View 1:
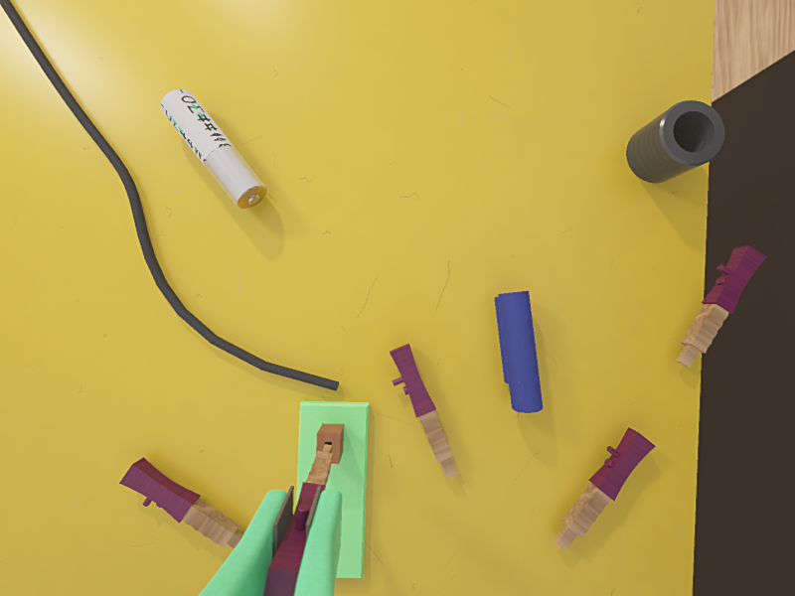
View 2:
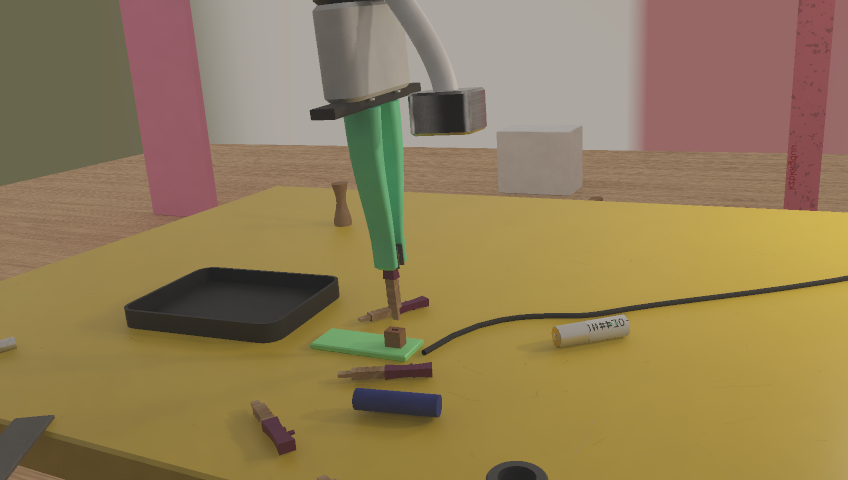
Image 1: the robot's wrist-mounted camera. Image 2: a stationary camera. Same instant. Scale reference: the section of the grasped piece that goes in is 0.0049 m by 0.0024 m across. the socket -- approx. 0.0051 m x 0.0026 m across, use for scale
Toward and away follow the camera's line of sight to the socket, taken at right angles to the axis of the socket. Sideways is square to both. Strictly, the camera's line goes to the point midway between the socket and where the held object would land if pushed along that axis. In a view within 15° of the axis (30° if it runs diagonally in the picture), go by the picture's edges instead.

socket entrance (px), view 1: (328, 448)
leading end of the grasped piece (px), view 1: (327, 451)
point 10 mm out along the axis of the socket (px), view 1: (322, 460)
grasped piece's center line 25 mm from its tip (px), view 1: (313, 491)
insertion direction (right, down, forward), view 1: [-0.03, 0.03, 1.00]
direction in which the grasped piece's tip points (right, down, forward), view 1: [-0.06, -0.01, 1.00]
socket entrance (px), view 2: (394, 329)
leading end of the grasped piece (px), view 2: (396, 319)
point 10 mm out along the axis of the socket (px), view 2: (393, 315)
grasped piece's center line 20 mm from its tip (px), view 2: (393, 290)
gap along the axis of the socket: 8 mm
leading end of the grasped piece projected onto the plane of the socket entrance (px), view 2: (397, 330)
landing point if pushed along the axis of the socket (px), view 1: (330, 442)
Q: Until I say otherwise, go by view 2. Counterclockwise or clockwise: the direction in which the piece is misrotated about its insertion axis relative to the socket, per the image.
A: clockwise
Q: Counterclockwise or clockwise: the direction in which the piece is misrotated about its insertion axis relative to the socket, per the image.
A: clockwise
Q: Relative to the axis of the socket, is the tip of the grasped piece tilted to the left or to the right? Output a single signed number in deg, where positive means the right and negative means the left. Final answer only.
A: 2.5
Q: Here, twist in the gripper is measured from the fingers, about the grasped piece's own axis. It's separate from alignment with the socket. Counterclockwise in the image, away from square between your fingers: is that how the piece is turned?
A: No
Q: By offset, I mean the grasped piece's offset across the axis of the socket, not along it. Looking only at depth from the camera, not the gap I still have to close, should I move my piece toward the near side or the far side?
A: Toward the far side.
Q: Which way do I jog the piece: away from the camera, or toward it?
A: away
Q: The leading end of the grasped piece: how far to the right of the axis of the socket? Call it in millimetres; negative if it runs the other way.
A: 2
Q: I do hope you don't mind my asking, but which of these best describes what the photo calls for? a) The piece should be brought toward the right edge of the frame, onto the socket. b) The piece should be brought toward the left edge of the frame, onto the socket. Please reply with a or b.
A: b
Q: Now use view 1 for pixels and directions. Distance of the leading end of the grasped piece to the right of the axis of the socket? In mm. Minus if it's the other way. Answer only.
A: 0
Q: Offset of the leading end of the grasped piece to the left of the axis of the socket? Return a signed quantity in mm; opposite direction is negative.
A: 0
